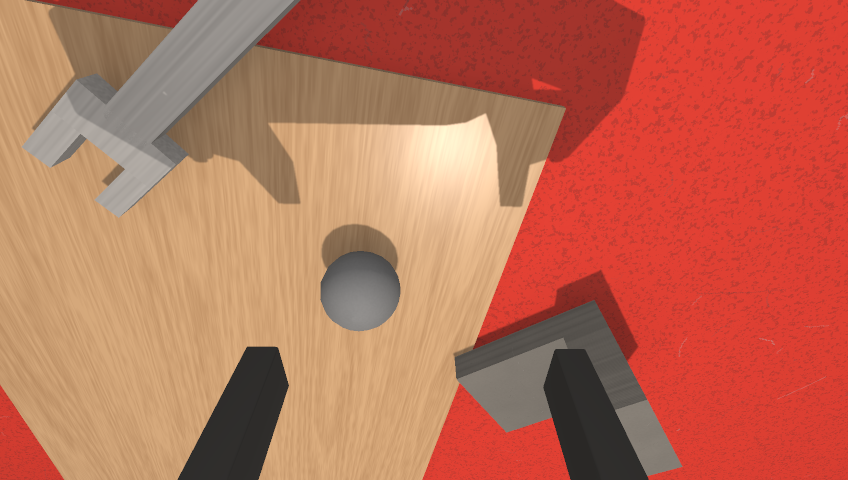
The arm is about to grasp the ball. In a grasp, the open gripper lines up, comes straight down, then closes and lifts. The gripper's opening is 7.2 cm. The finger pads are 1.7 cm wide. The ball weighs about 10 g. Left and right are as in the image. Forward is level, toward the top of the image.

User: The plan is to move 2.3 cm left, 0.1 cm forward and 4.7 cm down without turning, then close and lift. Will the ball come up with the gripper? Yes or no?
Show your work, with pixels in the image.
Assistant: Open fingertips: (258, 259) and (454, 261)
Their height above the table: 2.0 cm
Way in: clear.
The fingers overlap it by 0.8 cm from their tips.
They meet a corner or a slope.
That's too steep for friction to hold.
Answer: No

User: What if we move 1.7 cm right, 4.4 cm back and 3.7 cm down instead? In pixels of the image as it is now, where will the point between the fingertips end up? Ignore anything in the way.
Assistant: (459, 362)

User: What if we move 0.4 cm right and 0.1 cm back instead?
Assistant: (429, 370)
